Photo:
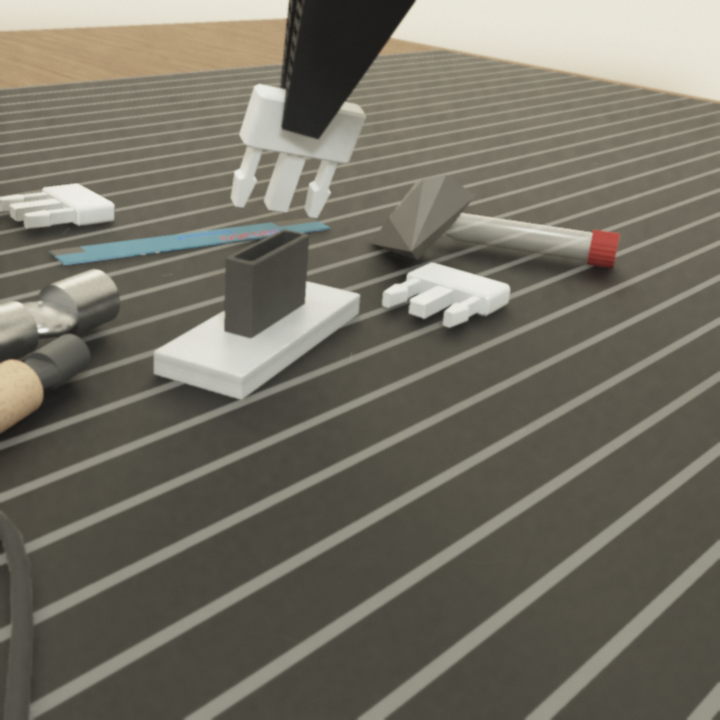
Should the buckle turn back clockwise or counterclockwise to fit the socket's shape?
counterclockwise

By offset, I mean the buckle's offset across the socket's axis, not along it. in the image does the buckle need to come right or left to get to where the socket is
left

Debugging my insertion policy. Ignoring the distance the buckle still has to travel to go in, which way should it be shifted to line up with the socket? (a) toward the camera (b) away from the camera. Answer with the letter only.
a

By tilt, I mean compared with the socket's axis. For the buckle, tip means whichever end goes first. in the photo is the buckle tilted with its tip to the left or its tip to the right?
left

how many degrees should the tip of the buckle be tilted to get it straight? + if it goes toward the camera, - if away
+10°

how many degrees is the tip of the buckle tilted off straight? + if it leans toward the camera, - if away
-10°

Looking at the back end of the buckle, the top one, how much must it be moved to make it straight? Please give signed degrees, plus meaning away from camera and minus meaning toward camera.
+10°

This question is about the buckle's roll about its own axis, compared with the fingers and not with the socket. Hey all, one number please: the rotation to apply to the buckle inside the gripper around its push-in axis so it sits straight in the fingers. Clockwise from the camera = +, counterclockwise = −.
13°

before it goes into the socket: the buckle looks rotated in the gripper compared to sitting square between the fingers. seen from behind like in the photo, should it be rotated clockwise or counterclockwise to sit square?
clockwise
